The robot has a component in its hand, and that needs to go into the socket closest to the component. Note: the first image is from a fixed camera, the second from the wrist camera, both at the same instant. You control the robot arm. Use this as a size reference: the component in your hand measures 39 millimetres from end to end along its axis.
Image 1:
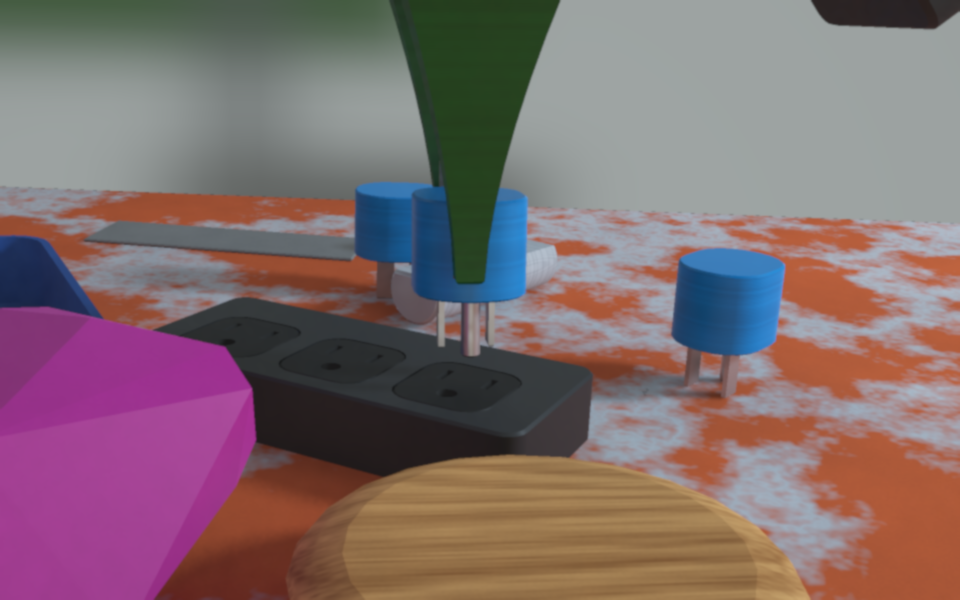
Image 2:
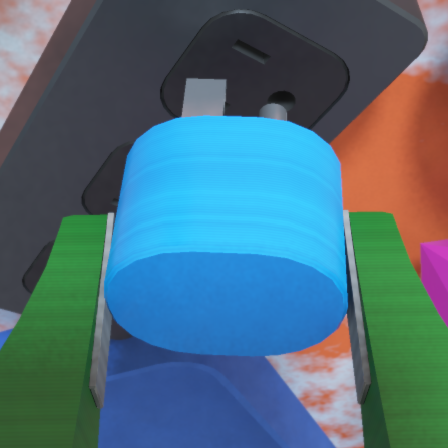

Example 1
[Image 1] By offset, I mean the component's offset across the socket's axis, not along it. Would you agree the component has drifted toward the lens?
No

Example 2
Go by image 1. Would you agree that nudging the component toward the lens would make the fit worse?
No

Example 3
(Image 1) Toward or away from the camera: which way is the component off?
Away from the camera

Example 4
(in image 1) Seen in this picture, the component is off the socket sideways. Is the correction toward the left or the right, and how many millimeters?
Toward the left, 2.0 mm

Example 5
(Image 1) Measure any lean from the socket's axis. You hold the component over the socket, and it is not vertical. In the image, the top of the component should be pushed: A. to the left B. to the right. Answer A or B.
B

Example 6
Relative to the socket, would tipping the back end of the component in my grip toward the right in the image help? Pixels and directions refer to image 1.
Yes

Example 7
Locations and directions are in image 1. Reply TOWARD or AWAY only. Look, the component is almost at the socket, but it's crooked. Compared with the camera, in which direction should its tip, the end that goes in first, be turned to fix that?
AWAY
